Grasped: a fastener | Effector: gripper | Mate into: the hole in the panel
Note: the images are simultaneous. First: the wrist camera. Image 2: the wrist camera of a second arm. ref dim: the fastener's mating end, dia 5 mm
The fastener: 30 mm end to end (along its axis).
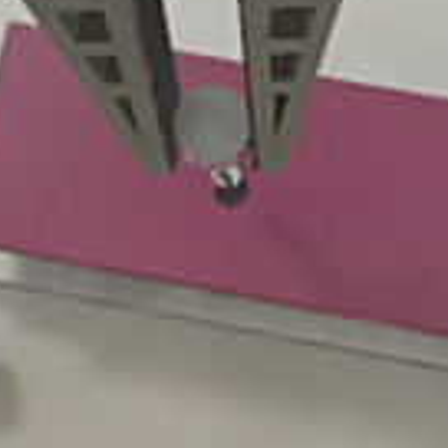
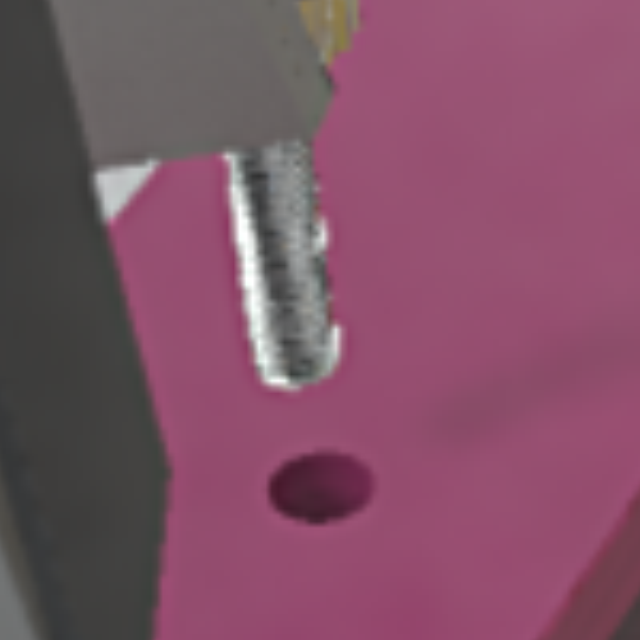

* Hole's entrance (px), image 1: (231, 189)
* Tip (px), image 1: (227, 173)
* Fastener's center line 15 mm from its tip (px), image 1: (220, 150)
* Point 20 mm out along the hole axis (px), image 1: (222, 161)
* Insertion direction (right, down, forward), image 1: [0.02, 0.26, 0.97]
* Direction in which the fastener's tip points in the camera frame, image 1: [0.01, 0.26, 0.97]
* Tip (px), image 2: (297, 363)
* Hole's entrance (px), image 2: (321, 487)
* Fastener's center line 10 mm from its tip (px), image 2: (280, 231)
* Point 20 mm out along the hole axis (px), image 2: (289, 229)
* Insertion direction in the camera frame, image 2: [0.00, 0.71, 0.71]
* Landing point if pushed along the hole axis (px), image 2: (312, 486)
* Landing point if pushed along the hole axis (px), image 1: (231, 186)

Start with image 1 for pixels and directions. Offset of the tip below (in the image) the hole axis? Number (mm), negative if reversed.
-0.6

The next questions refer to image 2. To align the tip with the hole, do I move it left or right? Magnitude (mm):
0.5 mm right
